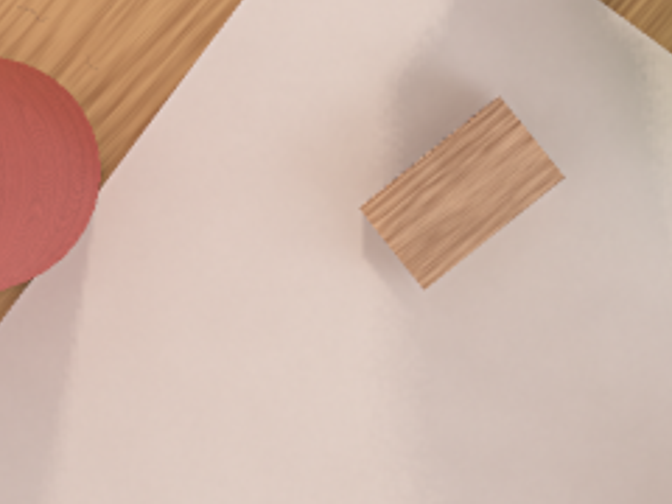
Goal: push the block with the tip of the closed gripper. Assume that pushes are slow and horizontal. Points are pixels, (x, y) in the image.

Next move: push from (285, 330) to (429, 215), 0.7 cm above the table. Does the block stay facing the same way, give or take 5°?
Yes.
